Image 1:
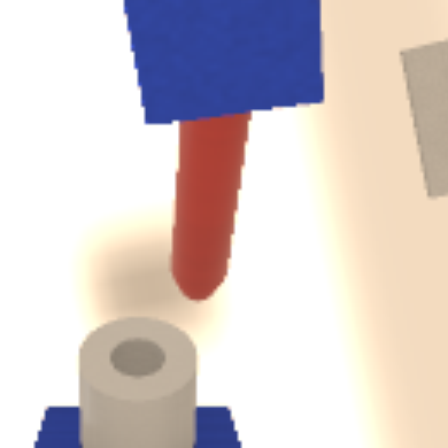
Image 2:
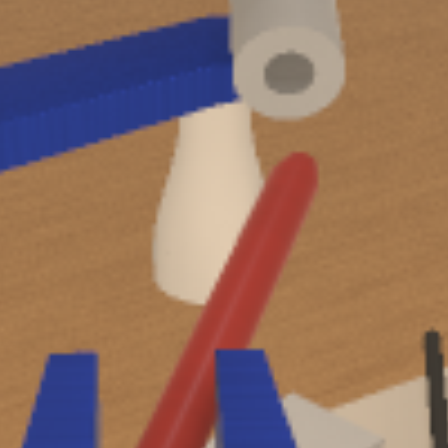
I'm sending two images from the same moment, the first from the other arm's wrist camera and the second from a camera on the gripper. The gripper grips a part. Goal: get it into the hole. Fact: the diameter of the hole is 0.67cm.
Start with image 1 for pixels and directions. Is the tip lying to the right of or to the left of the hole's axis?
Right
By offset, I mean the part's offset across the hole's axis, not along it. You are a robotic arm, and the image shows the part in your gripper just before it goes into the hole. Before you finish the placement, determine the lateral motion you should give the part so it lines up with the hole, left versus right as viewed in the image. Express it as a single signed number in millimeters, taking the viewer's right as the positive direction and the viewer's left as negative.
-6.9 mm
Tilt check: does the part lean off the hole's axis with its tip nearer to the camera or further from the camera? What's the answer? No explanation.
Further
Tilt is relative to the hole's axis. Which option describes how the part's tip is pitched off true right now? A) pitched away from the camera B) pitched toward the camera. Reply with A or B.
A
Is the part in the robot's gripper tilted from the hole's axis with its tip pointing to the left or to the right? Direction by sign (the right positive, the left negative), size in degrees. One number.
-1
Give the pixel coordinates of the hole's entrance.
[137, 357]
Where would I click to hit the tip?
[197, 284]
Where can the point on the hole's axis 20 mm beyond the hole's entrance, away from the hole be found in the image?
[137, 225]
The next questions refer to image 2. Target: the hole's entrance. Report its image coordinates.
[289, 73]
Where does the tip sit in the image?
[301, 165]
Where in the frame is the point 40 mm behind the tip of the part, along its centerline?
[200, 384]
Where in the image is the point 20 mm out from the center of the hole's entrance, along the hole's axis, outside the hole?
[298, 169]
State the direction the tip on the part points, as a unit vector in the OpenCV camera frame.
[0.33, -0.62, 0.71]
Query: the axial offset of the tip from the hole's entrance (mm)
10.5 mm
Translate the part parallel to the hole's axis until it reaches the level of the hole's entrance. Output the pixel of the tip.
[296, 116]
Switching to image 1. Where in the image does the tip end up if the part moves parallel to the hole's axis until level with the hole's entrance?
[194, 350]
